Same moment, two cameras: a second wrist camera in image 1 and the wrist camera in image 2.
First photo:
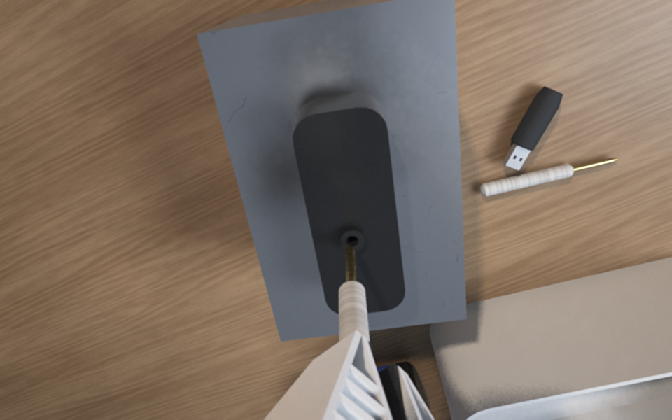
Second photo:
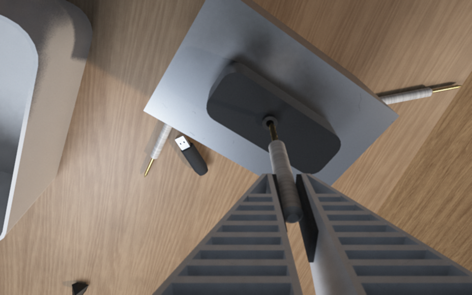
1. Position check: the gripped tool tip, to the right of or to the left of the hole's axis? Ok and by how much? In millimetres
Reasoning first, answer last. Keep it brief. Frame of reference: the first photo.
Tip at [349, 243], hole at [352, 241]
Gap along the axis ≈ 1.3 mm
Pushed straight in, it lands at [349, 241]
Its miss has a component of 3.0 px to the left
Scale that way ≈ 3.04 px/mm
Offset = 3.0 / 3.04 = 1.0 mm
Answer: 1.0 mm left
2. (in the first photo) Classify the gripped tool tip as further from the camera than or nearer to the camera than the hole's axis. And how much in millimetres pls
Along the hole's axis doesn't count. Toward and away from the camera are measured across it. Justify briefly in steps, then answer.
The first photo: tip at [349, 243], hole at [352, 241]
The second photo: tip at [271, 123], hole at [269, 123]
Let g be the gap along the axis, d the offset away from the first photo's camera, and s the offset to the right in the first photo
s ≈ -1.0 mm
In the first photo it looks 0.8 mm out along the axis: 0.51 g + 0.86 d + 0.01 s = 0.8
In the second photo it looks -0.1 mm out along the axis: 0.43 g - 0.72 d + 0.55 s = -0.1
Solving: g = 1.3 mm, d = 0.2 mm
Answer: 0.2 mm further
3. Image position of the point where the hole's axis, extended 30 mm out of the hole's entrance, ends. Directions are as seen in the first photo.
[355, 297]
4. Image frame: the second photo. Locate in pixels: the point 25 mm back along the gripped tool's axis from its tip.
[276, 146]
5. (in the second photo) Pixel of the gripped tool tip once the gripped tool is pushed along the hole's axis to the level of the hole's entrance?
[270, 122]
